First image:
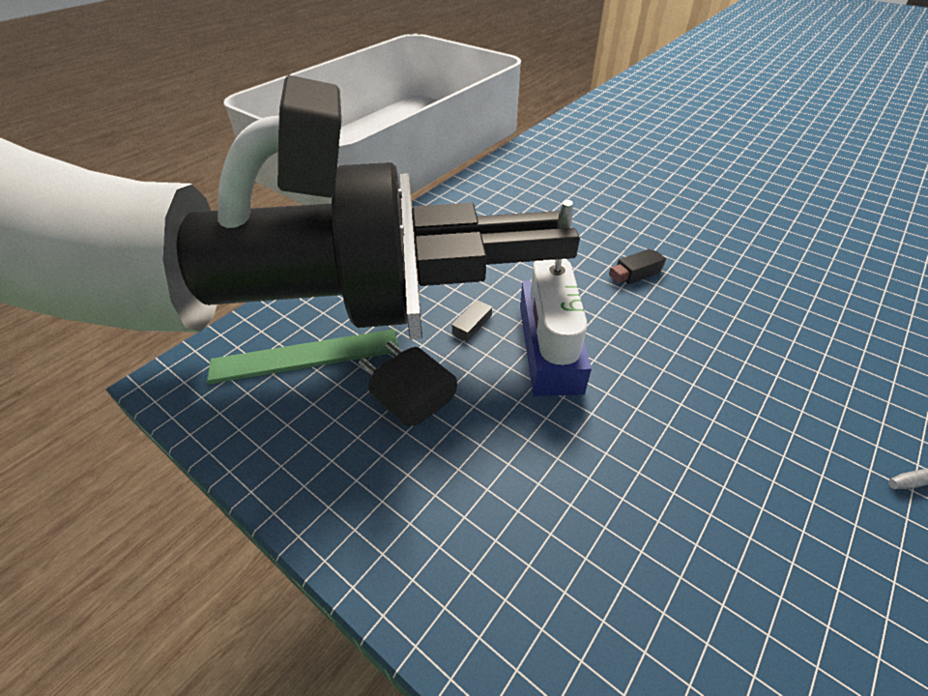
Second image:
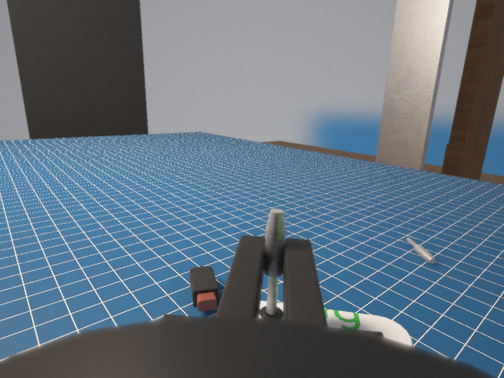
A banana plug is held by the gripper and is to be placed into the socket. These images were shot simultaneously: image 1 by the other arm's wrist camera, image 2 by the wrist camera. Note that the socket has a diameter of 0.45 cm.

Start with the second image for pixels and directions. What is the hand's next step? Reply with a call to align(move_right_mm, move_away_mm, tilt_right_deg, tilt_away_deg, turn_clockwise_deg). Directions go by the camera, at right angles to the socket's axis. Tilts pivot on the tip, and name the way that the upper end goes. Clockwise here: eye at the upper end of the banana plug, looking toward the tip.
align(0.0, 0.2, 0, 0, 0)
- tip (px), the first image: (557, 269)
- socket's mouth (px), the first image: (557, 269)
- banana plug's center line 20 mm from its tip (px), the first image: (561, 239)
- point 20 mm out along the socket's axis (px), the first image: (561, 240)
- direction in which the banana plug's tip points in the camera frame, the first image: [0.00, 0.69, 0.72]
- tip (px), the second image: (271, 313)
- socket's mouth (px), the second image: (271, 313)
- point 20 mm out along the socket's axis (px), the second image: (273, 267)
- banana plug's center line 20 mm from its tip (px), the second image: (273, 267)
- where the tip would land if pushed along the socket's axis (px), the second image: (271, 313)
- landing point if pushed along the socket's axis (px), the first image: (557, 269)
